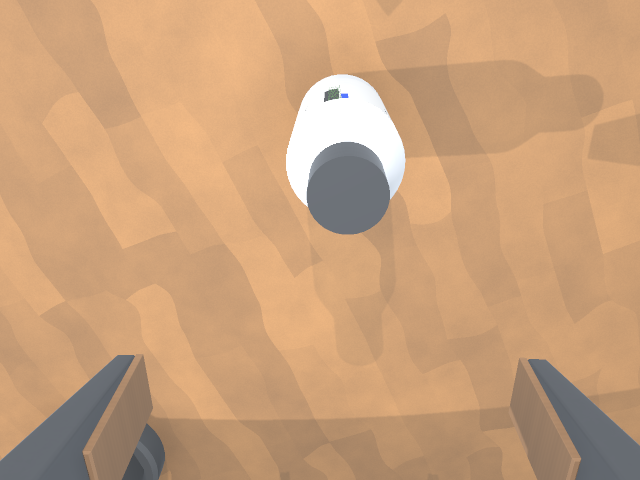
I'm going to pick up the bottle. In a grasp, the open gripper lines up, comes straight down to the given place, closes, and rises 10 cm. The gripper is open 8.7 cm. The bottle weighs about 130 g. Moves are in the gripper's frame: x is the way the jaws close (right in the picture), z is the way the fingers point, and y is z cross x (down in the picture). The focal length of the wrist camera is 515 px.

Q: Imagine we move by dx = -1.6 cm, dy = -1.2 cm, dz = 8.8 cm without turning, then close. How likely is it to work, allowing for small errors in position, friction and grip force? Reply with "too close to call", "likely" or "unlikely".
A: too close to call
